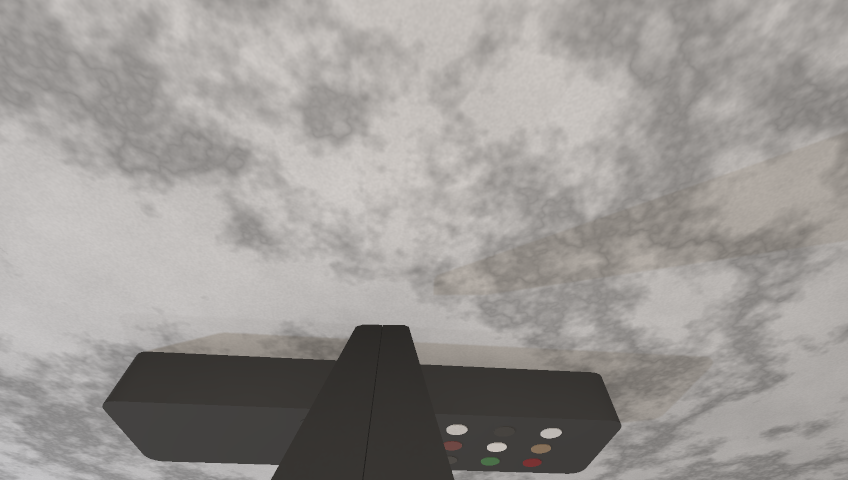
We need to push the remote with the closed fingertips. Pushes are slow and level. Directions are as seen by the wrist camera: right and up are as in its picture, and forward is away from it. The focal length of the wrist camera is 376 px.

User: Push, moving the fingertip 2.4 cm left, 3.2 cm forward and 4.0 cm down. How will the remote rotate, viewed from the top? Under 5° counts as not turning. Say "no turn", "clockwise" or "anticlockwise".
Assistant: anticlockwise

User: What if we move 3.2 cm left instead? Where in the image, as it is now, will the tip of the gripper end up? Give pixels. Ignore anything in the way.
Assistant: (268, 331)

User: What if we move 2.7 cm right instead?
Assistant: (481, 331)
